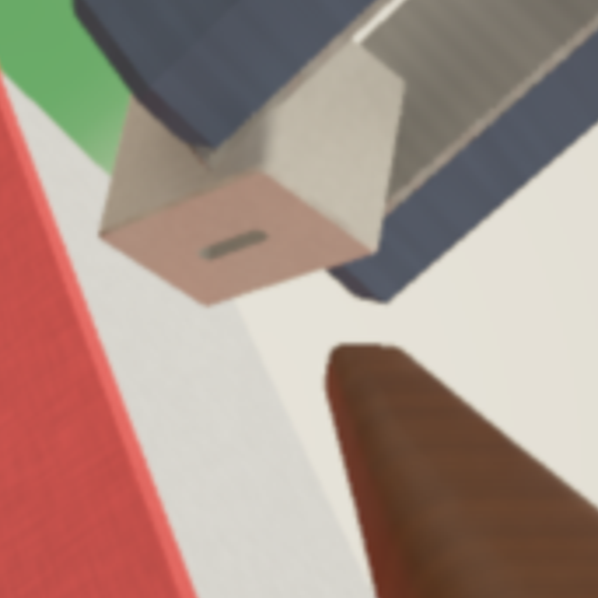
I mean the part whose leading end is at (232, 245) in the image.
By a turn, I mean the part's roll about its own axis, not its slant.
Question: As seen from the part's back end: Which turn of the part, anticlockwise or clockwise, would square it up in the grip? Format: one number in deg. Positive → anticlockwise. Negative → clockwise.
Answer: 13
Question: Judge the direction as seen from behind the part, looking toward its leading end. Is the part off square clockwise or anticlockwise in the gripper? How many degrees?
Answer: 13° clockwise
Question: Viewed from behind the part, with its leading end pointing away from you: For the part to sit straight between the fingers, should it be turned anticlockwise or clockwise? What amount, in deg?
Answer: 13° anticlockwise
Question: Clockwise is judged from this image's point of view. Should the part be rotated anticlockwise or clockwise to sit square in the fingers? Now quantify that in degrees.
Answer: 13° clockwise
